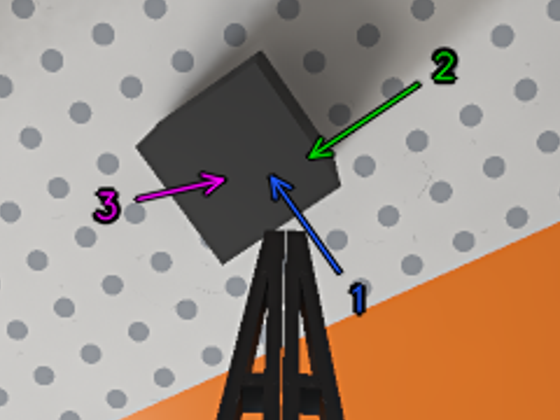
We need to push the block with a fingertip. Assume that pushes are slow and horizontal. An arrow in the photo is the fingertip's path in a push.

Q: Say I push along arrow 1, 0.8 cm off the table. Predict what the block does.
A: It slides along with almost no turn.
